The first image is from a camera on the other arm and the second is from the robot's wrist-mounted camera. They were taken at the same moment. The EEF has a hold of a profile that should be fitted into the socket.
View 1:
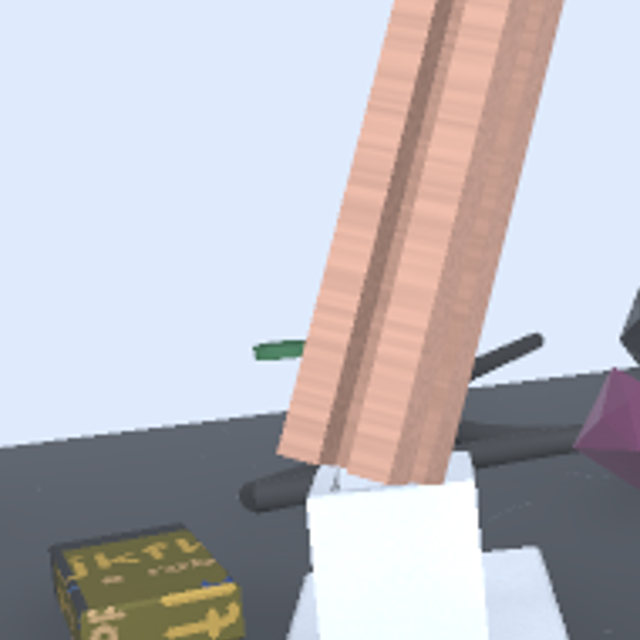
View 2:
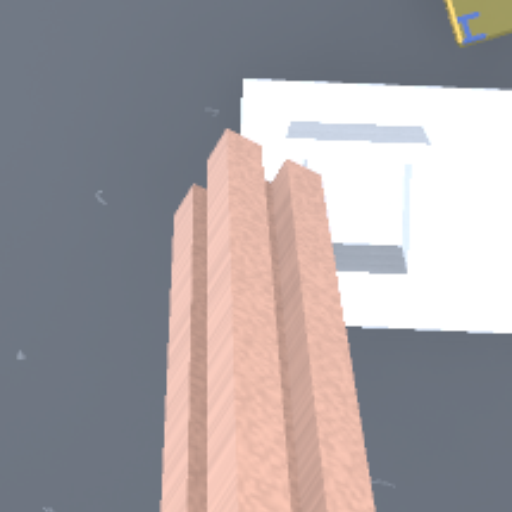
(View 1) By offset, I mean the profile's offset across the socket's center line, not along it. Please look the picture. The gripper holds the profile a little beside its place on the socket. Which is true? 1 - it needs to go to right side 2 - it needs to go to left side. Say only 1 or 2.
1
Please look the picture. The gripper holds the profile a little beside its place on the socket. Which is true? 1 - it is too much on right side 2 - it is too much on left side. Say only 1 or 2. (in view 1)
2
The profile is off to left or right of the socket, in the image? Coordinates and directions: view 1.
Left
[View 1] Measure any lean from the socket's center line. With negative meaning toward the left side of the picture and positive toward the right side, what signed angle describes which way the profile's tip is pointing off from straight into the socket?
-19°
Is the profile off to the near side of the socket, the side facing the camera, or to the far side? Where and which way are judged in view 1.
near
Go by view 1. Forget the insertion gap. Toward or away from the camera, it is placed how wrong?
Too much toward the camera
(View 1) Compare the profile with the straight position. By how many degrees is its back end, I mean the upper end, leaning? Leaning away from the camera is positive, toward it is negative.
+5°
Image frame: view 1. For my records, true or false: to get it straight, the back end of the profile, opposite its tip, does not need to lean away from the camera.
True
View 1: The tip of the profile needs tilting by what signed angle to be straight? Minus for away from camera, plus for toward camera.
-5°
